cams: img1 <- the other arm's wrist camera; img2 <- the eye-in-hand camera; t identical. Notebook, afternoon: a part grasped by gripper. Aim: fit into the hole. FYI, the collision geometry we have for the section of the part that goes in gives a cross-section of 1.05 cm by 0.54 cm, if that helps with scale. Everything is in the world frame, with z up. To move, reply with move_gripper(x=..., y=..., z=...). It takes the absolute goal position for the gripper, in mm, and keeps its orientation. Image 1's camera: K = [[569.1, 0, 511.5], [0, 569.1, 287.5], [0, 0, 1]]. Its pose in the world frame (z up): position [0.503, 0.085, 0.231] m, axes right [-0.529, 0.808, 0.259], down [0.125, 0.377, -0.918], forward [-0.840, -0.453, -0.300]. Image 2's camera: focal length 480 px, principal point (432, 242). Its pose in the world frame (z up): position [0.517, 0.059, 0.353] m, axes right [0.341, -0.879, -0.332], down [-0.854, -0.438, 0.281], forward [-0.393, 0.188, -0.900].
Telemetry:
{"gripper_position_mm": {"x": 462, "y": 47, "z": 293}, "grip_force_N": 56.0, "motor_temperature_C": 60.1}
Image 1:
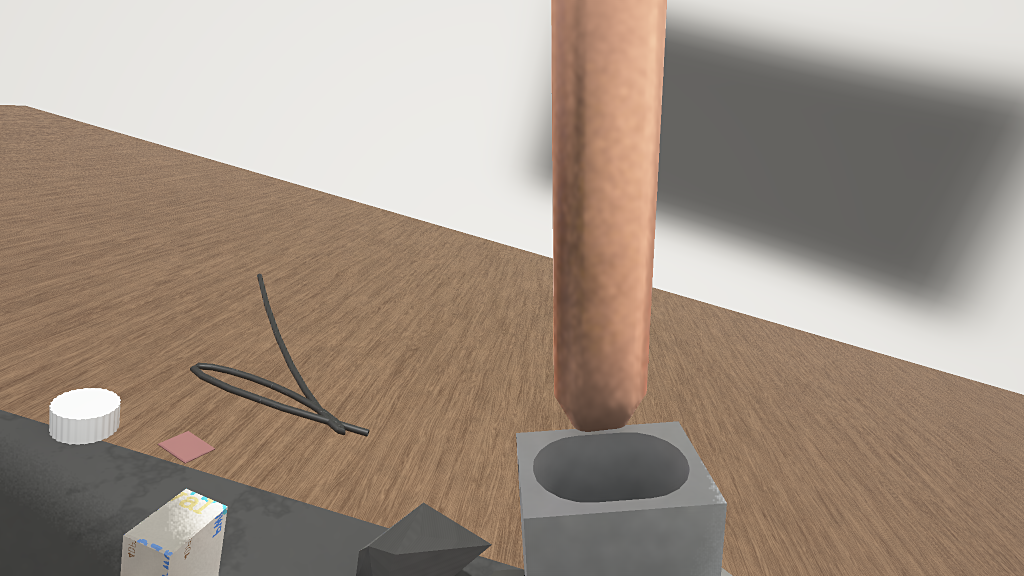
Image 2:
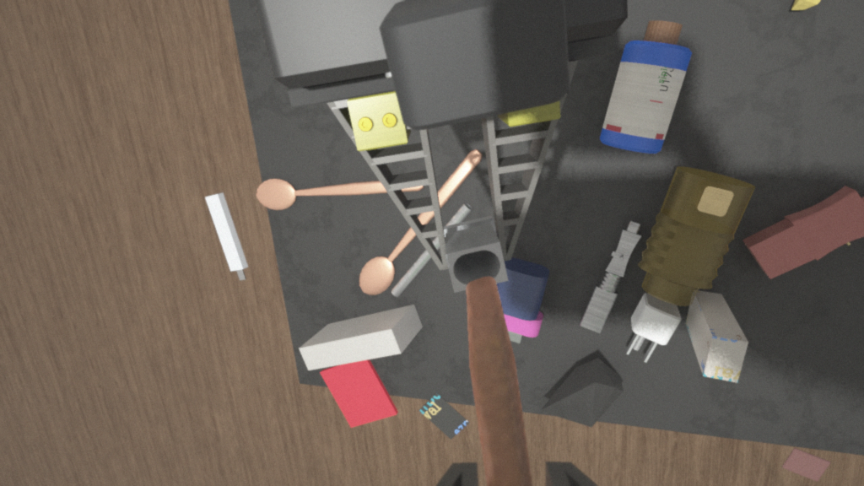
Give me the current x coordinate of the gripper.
462
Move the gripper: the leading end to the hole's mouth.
move_gripper(x=466, y=51, z=291)
